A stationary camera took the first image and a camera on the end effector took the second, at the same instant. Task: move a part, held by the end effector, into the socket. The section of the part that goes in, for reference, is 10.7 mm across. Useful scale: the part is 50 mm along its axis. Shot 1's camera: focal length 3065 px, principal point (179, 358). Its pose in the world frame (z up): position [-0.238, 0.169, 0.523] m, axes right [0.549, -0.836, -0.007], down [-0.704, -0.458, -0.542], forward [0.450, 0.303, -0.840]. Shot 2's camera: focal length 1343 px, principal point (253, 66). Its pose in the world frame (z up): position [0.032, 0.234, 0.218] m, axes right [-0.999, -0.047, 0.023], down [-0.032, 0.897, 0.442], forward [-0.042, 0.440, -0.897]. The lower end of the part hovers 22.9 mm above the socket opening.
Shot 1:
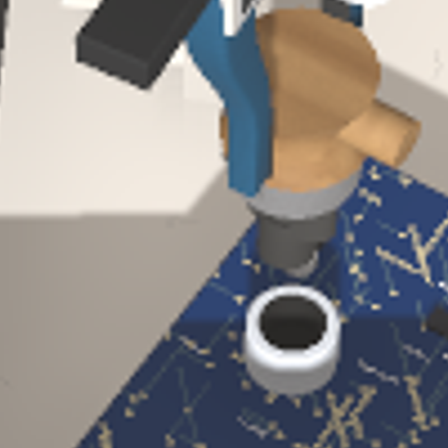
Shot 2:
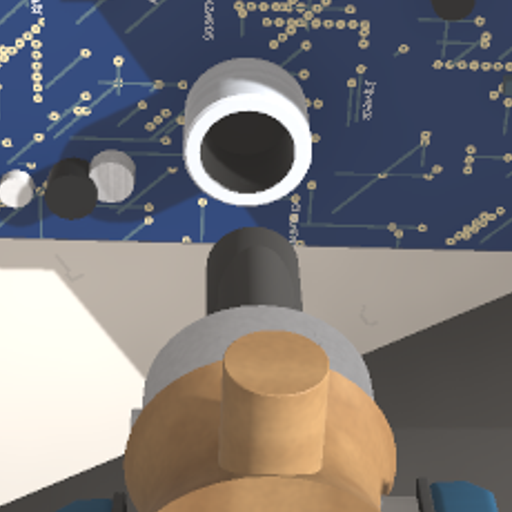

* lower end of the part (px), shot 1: (287, 246)
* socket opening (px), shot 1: (292, 322)
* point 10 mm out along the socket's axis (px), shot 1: (294, 291)
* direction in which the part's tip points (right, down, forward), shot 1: [-0.02, 0.53, 0.85]
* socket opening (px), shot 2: (247, 152)
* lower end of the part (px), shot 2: (252, 263)
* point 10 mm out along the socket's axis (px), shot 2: (249, 193)
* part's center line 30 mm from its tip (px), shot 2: (259, 436)
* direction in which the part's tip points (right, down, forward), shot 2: [-0.02, -0.42, 0.91]
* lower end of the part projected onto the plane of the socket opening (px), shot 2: (248, 164)
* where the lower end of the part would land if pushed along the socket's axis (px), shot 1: (284, 319)
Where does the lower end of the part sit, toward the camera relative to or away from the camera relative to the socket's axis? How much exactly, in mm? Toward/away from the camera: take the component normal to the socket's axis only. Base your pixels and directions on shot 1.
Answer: away, 0.7 mm
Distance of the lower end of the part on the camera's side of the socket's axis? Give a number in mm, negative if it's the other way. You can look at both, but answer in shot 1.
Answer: -0.7
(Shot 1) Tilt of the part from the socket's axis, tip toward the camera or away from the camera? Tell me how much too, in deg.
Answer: away, 1°
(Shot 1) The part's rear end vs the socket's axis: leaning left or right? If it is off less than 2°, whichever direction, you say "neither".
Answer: neither
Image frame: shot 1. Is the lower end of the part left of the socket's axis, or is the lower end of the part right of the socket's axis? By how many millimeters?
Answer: left, 1.6 mm
